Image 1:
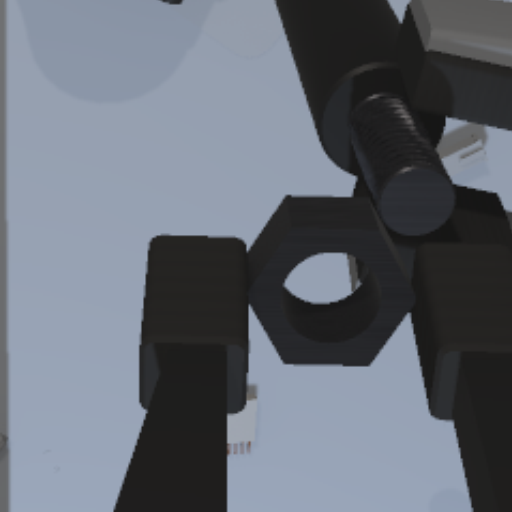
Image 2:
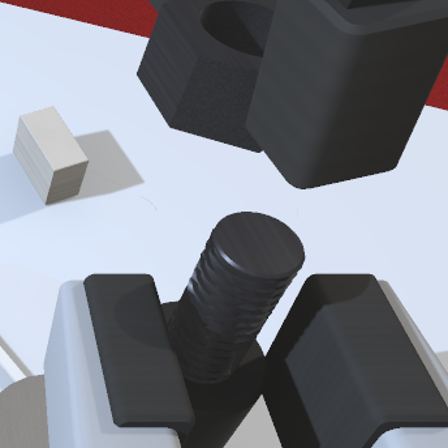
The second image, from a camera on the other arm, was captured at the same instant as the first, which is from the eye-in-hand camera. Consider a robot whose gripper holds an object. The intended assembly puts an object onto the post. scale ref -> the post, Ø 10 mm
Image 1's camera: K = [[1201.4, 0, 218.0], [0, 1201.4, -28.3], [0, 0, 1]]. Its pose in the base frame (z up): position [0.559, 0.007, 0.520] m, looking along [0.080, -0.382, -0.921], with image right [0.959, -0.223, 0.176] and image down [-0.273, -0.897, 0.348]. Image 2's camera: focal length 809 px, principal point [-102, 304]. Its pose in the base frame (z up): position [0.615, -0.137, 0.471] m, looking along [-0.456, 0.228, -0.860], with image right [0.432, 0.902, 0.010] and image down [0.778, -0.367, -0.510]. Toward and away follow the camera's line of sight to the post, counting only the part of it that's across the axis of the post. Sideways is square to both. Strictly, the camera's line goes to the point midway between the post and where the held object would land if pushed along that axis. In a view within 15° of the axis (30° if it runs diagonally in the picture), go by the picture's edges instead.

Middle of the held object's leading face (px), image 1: [322, 260]
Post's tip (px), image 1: [417, 202]
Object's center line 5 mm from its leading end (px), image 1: [327, 282]
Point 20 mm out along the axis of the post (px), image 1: [459, 297]
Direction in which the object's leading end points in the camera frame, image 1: [-0.02, -0.24, 0.97]
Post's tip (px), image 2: [259, 242]
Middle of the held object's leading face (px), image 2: [219, 100]
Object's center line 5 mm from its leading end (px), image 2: [238, 59]
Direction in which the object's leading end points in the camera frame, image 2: [-0.09, 0.65, 0.75]
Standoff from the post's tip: 9.2 mm
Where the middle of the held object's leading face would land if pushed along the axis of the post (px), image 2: [193, 163]
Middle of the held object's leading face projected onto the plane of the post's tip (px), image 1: [311, 218]

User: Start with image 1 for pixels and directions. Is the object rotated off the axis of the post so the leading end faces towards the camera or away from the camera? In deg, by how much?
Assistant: Away, 6°

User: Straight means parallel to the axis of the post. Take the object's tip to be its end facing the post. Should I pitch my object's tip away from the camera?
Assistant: No.

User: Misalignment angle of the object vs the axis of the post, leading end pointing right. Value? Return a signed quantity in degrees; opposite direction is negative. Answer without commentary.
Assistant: 1

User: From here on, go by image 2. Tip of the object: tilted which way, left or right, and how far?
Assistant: 2° to the left

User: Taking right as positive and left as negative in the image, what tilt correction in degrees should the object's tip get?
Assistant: 2°

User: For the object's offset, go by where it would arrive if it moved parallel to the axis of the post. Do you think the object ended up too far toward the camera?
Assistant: No

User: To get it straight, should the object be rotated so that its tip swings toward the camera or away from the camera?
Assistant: Away from the camera
